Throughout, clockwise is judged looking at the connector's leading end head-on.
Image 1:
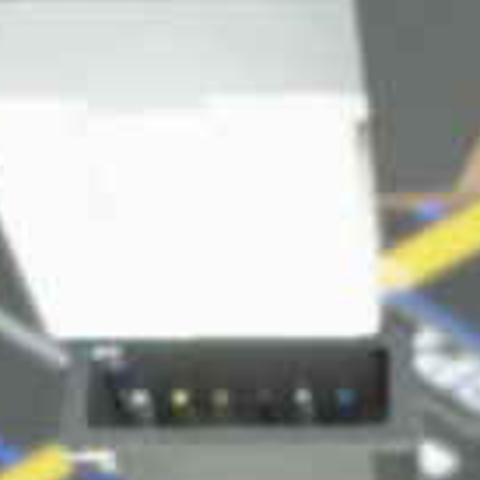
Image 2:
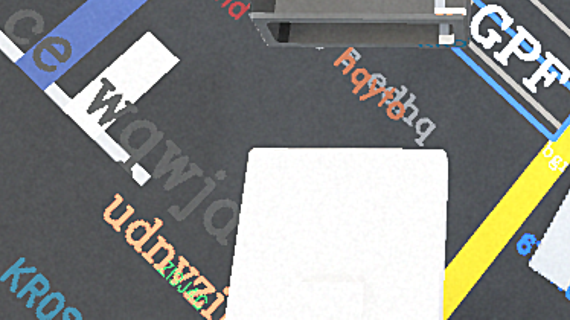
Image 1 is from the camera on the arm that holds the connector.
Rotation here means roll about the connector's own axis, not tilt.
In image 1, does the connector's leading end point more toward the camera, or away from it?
away

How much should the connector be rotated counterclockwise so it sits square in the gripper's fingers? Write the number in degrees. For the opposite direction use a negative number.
0
